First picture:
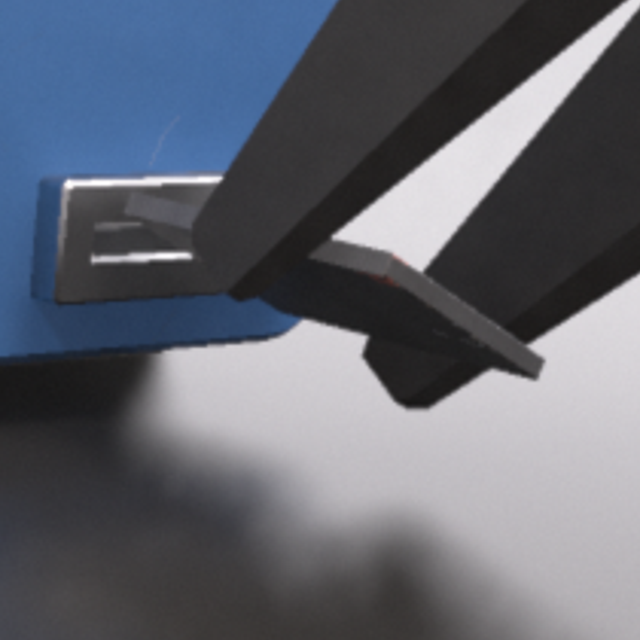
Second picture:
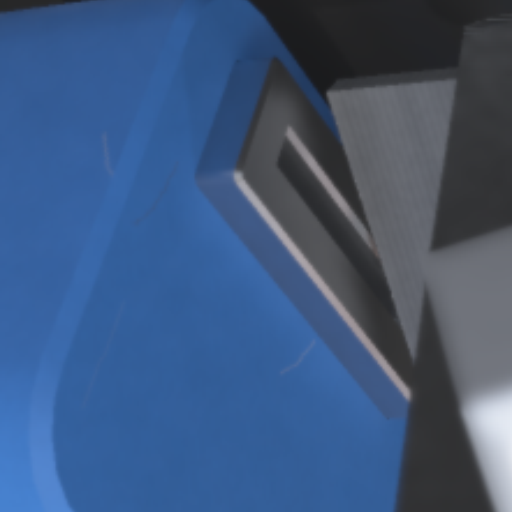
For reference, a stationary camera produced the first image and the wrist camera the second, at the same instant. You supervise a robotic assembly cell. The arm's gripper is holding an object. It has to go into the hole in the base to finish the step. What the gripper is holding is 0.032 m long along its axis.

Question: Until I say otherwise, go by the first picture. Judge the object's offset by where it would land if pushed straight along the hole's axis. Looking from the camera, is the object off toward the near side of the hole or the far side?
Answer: Far side
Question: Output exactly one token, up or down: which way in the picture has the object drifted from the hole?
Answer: down
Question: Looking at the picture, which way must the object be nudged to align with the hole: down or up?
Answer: Up
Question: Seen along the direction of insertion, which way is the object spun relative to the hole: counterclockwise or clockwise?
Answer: It's spun clockwise.
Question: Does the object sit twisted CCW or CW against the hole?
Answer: It sits twisted 26° CW.
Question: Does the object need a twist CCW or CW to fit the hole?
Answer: It needs a 26° twist CCW.
